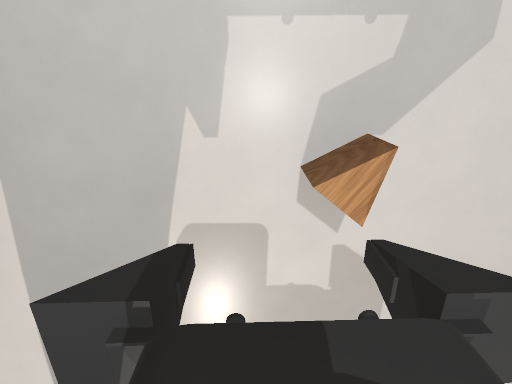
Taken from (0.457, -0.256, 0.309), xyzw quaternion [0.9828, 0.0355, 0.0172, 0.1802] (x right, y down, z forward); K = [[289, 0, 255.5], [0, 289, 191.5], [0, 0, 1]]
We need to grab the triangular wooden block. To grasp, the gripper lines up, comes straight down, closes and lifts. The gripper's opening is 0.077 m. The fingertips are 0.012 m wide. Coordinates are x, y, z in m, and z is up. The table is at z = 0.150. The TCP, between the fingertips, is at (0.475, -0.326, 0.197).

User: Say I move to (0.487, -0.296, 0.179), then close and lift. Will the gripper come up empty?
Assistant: No
